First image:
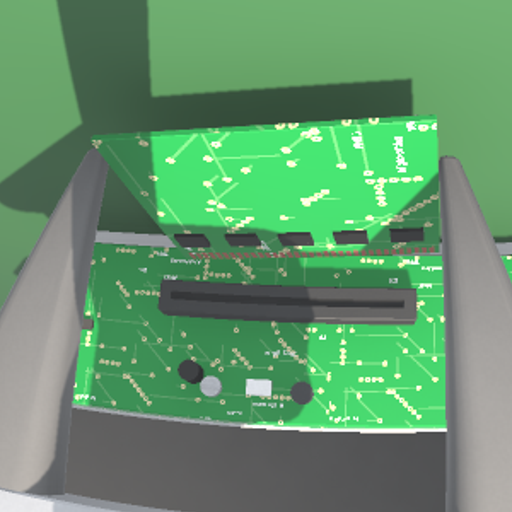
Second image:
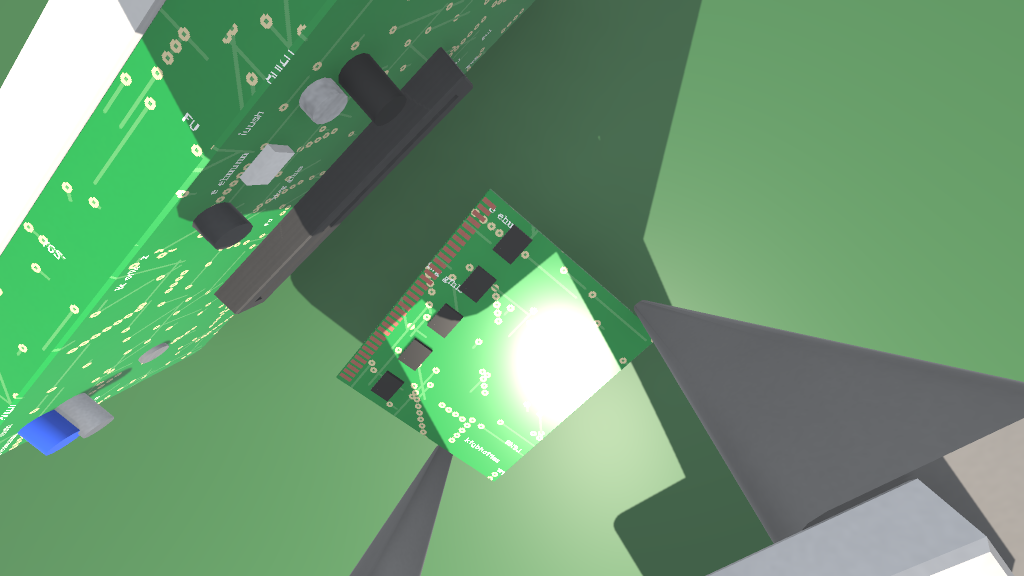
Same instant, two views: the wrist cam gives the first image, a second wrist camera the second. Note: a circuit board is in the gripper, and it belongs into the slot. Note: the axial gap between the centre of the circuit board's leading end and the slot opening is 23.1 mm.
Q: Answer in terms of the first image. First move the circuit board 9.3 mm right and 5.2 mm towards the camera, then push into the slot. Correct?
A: No. That move goes the wrong way. Tilt the circuit board's back end 6.6 deg right and 7.1 deg towards the camera, pivoting on its leading end. Move the circuit board 9.3 mm left and 5.2 mm towards the camera. Then slide it straight in.
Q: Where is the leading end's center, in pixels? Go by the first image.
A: (308, 255)
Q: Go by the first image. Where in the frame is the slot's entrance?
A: (285, 301)
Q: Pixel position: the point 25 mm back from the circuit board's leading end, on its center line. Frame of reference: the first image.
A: (288, 212)
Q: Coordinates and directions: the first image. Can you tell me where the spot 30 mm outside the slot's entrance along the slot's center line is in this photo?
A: (276, 272)
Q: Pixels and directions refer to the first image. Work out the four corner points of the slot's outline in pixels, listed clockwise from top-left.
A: (172, 290), (403, 299), (403, 307), (171, 298)
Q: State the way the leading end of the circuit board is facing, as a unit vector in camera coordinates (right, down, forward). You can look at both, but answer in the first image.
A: [0.15, 0.58, 0.80]
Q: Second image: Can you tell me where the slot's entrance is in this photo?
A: (347, 208)
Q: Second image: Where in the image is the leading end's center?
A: (405, 291)
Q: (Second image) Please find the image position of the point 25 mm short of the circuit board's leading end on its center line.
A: (478, 345)
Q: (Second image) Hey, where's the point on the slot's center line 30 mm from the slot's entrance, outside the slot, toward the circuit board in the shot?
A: (435, 302)
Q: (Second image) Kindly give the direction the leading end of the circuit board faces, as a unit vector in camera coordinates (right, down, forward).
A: [-0.76, -0.61, -0.21]
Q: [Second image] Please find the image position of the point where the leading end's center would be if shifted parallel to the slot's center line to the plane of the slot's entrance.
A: (342, 225)
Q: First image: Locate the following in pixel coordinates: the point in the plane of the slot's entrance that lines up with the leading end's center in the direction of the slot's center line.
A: (311, 278)
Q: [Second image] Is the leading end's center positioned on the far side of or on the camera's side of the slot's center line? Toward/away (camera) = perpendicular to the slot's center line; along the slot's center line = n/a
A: far side
